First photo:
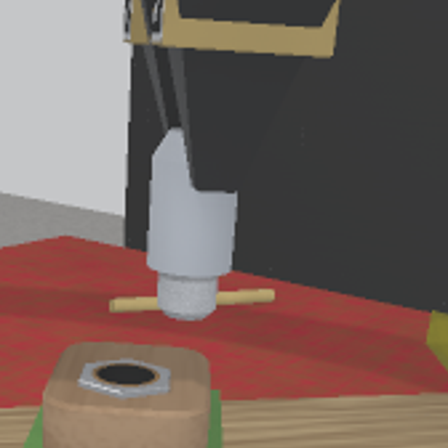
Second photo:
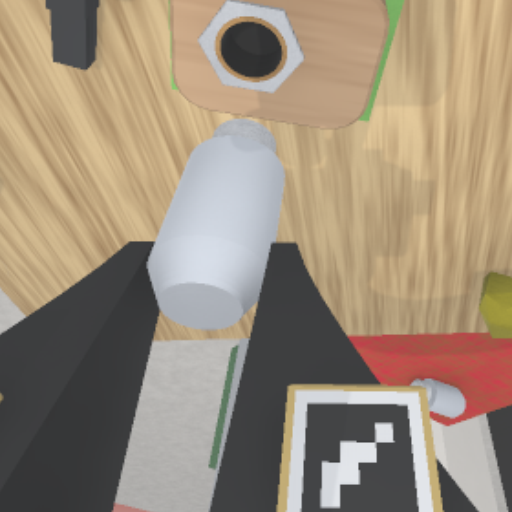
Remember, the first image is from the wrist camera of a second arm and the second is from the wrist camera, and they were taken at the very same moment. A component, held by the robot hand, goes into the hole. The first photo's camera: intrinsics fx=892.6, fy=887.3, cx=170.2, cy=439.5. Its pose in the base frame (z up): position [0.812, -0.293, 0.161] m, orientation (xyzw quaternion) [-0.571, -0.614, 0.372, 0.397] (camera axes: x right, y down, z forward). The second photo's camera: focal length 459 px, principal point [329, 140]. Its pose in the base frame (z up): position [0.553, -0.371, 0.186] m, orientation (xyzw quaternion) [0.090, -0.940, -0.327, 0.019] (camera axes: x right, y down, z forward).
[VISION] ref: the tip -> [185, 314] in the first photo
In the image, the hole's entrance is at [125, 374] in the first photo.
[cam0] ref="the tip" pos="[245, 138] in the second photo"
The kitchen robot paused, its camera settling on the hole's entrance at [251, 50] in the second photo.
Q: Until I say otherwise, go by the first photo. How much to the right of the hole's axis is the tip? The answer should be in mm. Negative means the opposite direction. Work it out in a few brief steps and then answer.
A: Tip at [185, 314], hole at [125, 374]
Gap along the axis ≈ 18.7 mm
Pushed straight in, it lands at [181, 375]
Its miss has a component of 55.3 px right
Scale that way ≈ 3.39 px/mm
Offset = 55.3 / 3.39 = 16.3 mm
=> +16.3

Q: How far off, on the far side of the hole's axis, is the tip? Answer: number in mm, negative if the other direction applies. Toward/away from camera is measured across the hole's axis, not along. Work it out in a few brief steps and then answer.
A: The first photo: tip at [185, 314], hole at [125, 374]
The second photo: tip at [245, 138], hole at [251, 50]
Let g be the gap along the axis, d the offset away from the first photo's camera, and s the offset to the right in the first photo
s ≈ 16.3 mm
In the first photo it looks 18.2 mm out along the axis: 0.94 g + 0.34 d - 0.01 s = 18.2
In the second photo it looks 6.0 mm across the axis (right is positive): 0.97 d + 0.23 s = 6.0
Solving: g = 18.7 mm, d = 2.3 mm
=> +2.3

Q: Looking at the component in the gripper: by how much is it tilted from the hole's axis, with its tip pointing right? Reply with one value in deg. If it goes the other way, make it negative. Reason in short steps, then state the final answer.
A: Tip at [185, 314]
30 mm back along its center line: [193, 208]
If it were straight, that would be at [193, 208]
The difference has a component of 0.0 px left
At about 3.65 px/mm, that's 0.0 / 3.65 = 0.0 mm
Its back end leans asin(0.0 / 30) = 0° that way
=> 0

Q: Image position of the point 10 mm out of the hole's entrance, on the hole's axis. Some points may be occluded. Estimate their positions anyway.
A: [127, 342]

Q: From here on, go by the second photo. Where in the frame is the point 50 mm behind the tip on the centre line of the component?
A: [201, 306]

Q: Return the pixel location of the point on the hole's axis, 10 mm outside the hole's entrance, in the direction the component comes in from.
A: [245, 68]

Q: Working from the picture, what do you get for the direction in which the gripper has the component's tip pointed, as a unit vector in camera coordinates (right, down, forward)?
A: [0.02, -0.62, 0.79]

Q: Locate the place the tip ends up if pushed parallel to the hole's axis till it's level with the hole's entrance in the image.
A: [256, 100]

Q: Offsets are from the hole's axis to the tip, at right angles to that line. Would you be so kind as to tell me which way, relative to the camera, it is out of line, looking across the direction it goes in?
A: Away from the camera

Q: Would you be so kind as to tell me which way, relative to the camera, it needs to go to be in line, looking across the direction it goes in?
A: Toward the camera
